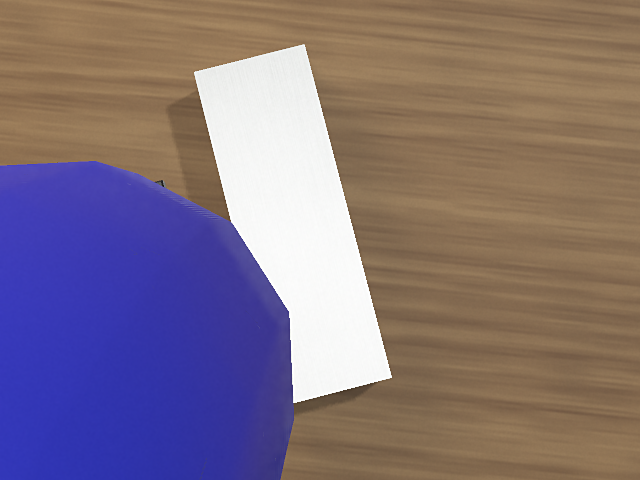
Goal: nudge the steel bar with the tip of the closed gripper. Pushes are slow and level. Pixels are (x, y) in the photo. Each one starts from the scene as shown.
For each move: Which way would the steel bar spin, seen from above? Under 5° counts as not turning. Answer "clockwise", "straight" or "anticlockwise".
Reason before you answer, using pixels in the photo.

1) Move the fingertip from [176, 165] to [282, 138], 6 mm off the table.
Center of mass: [292, 226]
Looking along the push, its line passes 36 mm left of the center of mass.
Pushing on the left turns it clockwise.
Answer: clockwise

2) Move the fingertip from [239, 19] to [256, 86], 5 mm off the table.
Center of mass: [292, 226]
The line of the push goes through the center of mass.
That leaves almost no lever to turn it.
Answer: straight

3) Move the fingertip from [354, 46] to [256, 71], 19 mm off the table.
Center of mass: [292, 226]
Looking along the push, its line passes 63 mm right of the center of mass.
Pushing on the right turns it counterclockwise.
Answer: anticlockwise
